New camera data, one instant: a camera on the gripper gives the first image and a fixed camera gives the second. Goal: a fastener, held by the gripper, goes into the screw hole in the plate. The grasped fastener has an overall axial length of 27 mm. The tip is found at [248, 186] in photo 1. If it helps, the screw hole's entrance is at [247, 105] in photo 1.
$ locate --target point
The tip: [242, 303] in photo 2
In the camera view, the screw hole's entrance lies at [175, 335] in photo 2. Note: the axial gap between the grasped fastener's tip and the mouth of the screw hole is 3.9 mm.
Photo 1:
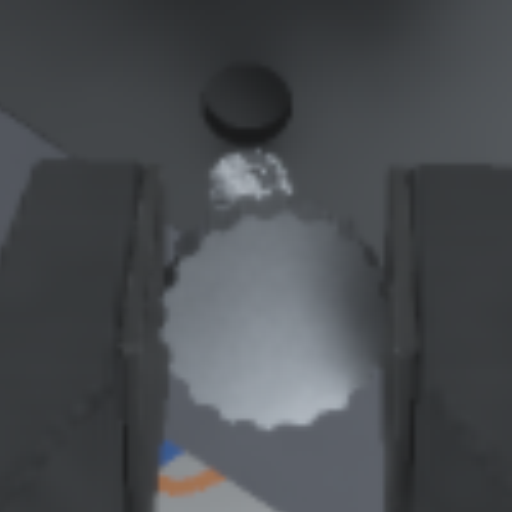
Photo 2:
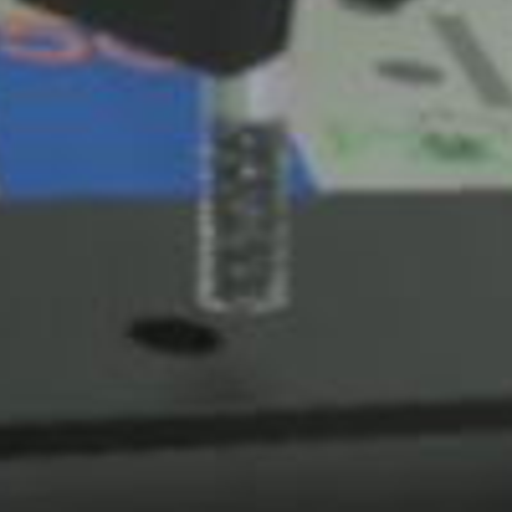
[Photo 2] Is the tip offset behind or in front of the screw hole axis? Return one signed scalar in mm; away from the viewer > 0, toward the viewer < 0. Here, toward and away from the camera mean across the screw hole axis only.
-2.0
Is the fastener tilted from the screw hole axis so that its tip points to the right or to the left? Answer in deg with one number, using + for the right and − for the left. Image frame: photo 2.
+6
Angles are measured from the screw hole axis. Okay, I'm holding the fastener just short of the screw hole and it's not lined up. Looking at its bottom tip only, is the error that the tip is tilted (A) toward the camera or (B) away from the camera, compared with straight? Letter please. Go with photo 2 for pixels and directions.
A
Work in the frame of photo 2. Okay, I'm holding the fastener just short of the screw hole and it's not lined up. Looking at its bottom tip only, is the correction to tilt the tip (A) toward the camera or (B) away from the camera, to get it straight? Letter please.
B
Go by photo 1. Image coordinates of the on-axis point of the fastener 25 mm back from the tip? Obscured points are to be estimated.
[274, 313]
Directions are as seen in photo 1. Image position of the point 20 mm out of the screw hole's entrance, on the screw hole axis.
[237, 235]
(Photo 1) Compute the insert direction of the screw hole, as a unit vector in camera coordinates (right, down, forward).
[0.03, -0.47, 0.88]
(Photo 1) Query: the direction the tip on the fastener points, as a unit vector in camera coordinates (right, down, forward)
[-0.07, -0.32, 0.94]
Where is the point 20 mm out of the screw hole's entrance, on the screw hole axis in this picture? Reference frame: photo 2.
[204, 61]
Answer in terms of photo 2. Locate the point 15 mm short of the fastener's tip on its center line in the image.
[245, 86]
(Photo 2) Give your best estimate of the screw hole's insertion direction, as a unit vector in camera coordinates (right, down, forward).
[-0.19, 0.85, 0.49]
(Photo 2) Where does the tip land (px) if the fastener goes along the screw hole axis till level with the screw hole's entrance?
[236, 355]
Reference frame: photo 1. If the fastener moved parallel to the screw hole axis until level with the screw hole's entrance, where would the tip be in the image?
[250, 163]
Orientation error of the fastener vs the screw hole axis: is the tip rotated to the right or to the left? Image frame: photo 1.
left
